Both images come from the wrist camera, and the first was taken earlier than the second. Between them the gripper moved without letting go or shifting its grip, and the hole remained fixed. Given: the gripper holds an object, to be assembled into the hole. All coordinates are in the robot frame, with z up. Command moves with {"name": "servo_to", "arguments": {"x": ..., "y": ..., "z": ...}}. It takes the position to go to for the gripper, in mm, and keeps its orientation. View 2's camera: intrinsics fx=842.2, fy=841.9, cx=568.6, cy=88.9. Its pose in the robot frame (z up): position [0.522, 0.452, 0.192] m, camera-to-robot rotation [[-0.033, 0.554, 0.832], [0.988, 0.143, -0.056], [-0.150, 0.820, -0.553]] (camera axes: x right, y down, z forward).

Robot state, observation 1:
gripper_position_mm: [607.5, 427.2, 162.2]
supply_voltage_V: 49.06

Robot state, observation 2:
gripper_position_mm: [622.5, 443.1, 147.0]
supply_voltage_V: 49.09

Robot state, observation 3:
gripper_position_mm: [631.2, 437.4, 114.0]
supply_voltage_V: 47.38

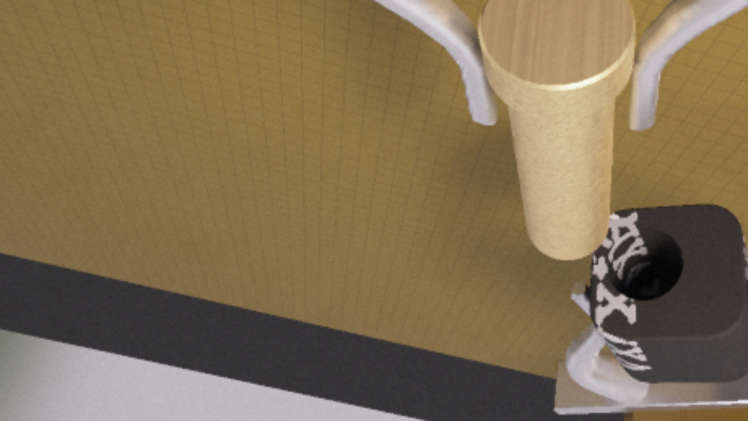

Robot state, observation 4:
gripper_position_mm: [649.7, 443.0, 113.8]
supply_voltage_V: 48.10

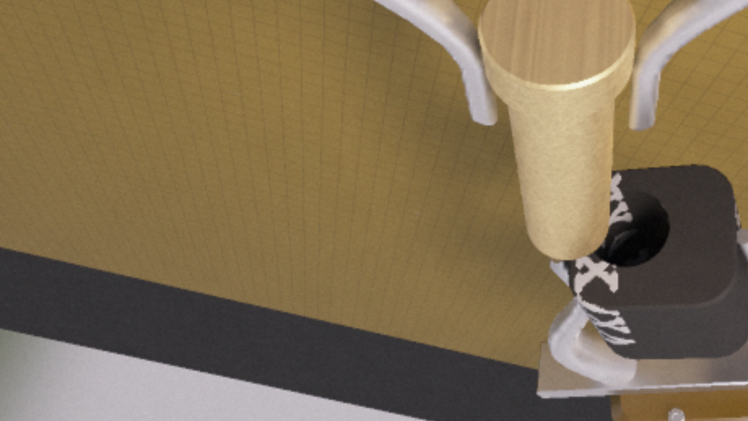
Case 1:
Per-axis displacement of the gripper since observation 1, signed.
[42.2, 15.8, -48.4]
